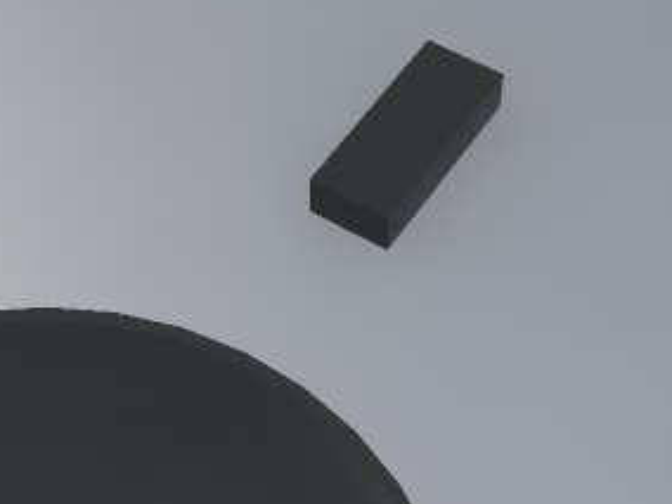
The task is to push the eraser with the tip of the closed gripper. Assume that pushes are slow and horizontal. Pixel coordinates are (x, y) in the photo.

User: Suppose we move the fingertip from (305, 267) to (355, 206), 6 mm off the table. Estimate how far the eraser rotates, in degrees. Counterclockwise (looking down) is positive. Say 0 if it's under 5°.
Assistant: 0

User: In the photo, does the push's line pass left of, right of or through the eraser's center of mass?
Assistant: Through it

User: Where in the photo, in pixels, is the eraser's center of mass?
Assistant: (408, 141)
